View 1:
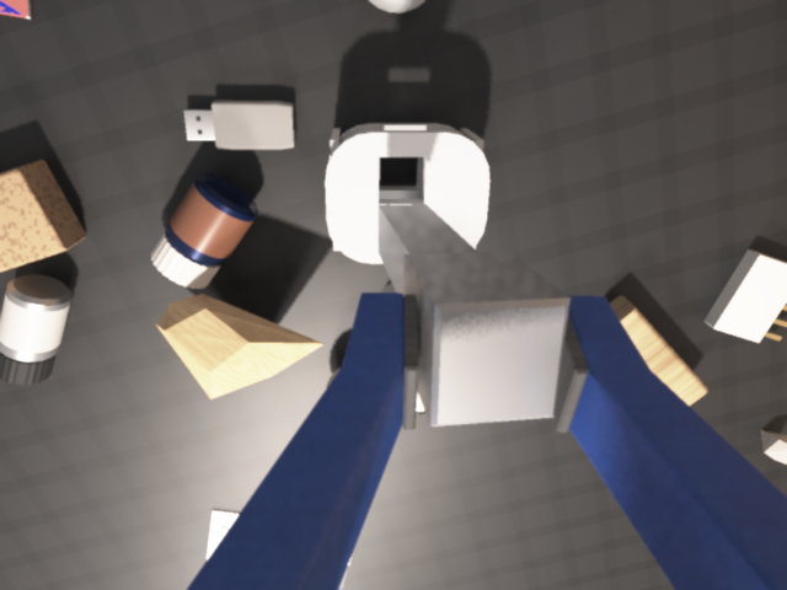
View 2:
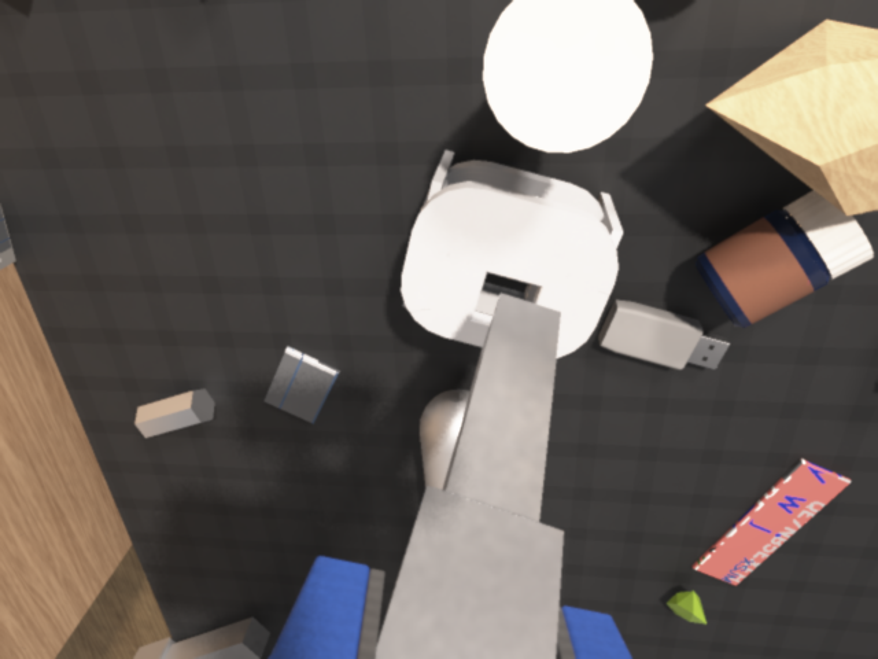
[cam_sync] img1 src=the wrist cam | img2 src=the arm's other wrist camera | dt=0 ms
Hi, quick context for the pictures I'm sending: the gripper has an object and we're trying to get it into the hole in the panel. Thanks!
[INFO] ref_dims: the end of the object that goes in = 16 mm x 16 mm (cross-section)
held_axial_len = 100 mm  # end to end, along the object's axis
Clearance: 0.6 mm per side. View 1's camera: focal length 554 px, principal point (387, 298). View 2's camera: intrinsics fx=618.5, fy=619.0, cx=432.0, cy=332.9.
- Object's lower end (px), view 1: (401, 228)
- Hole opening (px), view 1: (402, 180)
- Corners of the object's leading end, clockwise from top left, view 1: (378, 205), (426, 204), (424, 250), (378, 252)
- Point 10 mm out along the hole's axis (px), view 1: (404, 186)
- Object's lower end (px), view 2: (521, 327)
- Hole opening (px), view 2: (505, 304)
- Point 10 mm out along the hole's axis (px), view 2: (505, 319)
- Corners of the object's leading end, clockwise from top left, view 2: (500, 292), (561, 311), (541, 360), (484, 342)
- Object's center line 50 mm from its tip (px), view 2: (494, 463)
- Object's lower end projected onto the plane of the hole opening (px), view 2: (522, 278)
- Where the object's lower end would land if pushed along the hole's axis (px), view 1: (395, 206)

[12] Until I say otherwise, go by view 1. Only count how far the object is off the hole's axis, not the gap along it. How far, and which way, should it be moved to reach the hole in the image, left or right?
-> 2 mm right

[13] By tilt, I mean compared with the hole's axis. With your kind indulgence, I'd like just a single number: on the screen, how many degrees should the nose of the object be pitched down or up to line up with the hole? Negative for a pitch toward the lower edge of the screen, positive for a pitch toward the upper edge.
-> +4°

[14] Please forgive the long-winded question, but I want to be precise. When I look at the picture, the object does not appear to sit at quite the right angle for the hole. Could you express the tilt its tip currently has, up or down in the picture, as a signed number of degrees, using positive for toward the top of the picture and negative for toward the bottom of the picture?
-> -4°

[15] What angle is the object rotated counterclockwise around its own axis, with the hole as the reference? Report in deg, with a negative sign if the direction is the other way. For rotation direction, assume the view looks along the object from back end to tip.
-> 0

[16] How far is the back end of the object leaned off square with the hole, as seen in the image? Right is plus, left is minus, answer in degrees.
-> 5°

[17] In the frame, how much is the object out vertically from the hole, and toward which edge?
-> 10 mm, toward the bottom edge
